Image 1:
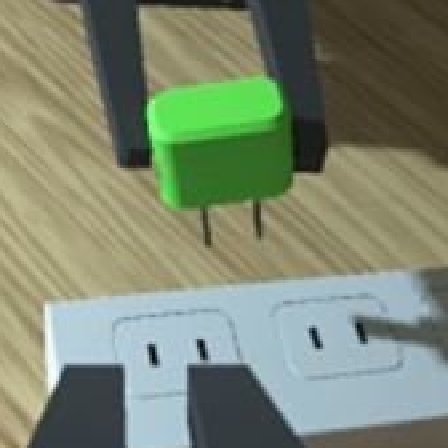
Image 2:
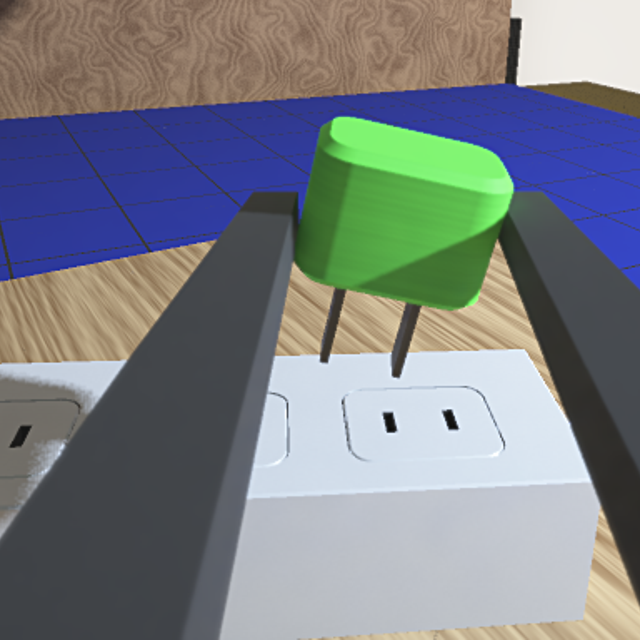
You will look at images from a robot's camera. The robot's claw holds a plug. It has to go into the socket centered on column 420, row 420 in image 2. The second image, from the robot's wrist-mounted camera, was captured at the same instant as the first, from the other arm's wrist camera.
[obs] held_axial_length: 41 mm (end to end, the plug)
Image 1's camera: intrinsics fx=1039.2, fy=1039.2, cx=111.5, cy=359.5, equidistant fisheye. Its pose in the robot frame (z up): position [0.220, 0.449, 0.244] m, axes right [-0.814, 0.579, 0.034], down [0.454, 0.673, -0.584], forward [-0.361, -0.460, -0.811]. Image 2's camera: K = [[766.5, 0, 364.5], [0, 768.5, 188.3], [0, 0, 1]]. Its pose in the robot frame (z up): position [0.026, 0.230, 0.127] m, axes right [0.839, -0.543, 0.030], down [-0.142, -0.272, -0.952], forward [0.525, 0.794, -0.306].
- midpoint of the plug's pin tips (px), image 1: (233, 234)
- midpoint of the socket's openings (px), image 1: (178, 352)
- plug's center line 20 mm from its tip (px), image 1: (225, 173)
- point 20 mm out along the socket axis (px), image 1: (185, 302)
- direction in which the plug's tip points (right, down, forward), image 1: [0.17, 0.62, 0.77]
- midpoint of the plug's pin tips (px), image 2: (359, 361)
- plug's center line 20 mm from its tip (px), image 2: (386, 261)
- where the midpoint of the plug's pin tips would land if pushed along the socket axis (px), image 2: (355, 476)
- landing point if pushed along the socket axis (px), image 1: (221, 296)
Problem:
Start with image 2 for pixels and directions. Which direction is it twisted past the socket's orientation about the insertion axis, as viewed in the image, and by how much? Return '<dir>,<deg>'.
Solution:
clockwise,6
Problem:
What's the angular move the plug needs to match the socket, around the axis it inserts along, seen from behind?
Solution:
6 degrees counterclockwise
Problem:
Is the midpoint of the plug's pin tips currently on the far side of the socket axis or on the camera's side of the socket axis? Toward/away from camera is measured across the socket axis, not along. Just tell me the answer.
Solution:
camera's side
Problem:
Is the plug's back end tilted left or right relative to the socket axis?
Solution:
right
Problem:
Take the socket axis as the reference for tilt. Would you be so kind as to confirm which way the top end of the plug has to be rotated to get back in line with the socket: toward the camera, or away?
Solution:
Away
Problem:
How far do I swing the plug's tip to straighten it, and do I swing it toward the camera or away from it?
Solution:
3°, toward the camera
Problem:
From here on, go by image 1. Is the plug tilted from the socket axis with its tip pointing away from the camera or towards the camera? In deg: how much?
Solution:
1 degree towards
